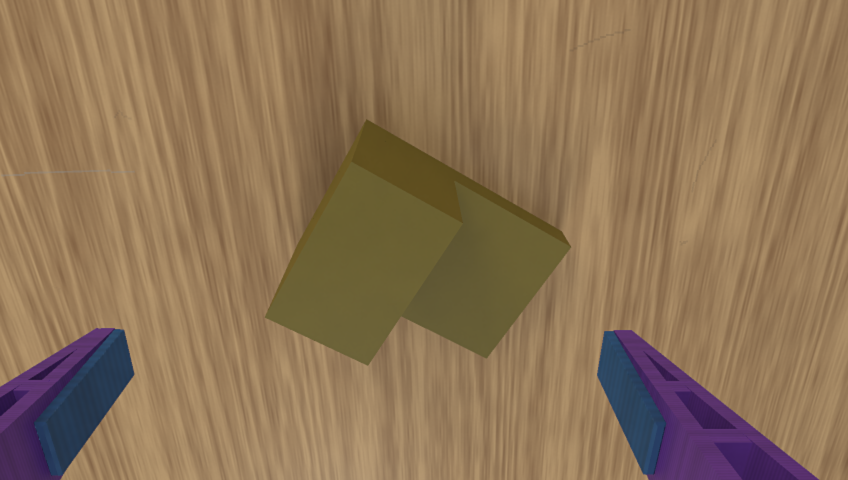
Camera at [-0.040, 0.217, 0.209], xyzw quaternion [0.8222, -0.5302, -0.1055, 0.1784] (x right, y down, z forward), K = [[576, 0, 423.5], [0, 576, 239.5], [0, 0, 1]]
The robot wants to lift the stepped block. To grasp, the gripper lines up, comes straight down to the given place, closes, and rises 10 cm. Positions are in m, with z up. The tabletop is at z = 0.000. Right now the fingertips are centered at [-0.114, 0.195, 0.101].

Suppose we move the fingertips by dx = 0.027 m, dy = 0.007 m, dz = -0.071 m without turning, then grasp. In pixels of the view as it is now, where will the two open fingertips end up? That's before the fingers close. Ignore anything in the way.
[228, 148] and [559, 151]

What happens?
It slips out as the fingers close.

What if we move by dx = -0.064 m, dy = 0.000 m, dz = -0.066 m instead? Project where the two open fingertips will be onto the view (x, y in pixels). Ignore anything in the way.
[171, 380] and [456, 380]

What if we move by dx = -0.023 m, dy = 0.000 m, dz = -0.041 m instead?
[173, 332] and [520, 333]

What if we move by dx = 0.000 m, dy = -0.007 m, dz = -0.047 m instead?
[224, 268] and [573, 270]

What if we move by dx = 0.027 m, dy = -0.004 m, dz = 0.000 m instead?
[178, 259] and [681, 262]

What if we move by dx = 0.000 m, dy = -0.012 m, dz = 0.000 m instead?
[183, 369] and [644, 370]

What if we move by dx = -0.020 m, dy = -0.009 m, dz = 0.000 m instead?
[146, 429] and [585, 429]

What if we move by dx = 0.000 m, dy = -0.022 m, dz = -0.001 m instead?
[226, 380] and [677, 381]
